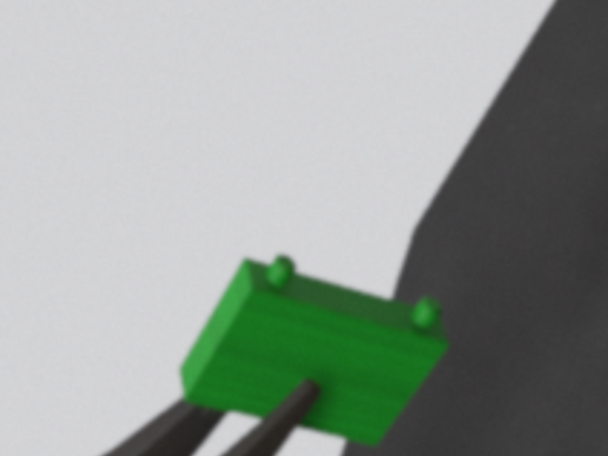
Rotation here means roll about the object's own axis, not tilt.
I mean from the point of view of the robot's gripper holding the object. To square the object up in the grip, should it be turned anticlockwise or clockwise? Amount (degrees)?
clockwise, 17°
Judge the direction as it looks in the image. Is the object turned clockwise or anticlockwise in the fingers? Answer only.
clockwise
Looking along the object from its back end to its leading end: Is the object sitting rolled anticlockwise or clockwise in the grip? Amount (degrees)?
anticlockwise, 17°
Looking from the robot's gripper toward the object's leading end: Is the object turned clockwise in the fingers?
no
